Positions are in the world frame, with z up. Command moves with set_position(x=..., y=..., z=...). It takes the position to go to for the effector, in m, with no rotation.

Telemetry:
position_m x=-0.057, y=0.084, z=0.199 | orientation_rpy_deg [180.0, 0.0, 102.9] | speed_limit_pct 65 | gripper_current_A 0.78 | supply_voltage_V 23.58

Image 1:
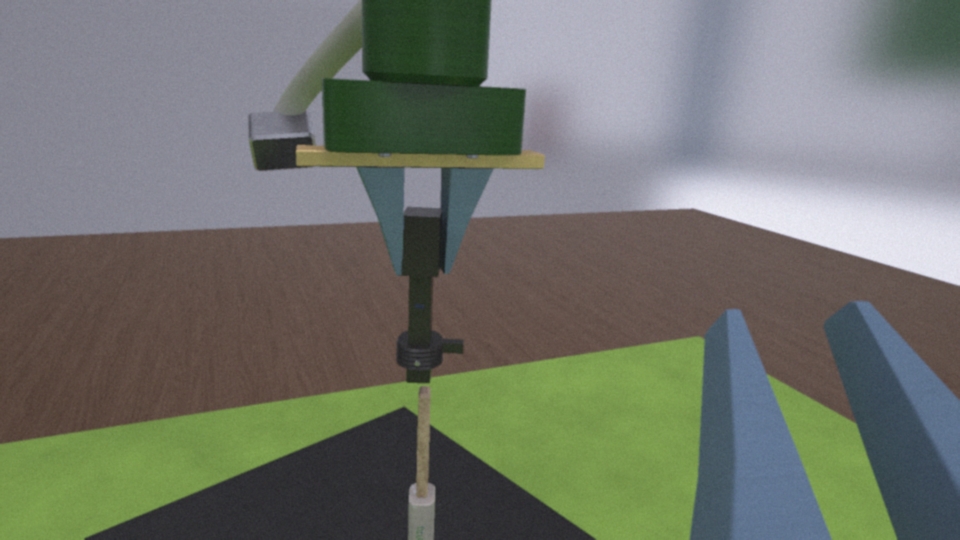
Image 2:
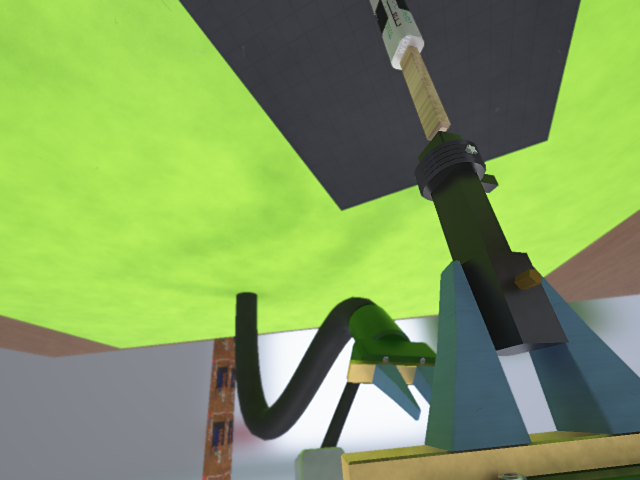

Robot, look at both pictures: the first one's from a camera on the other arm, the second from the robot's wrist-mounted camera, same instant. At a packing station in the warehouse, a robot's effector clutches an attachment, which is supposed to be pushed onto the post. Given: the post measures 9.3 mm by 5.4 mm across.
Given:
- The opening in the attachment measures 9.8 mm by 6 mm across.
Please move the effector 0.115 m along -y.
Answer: set_position(x=-0.057, y=-0.031, z=0.199)

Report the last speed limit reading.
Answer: 65%
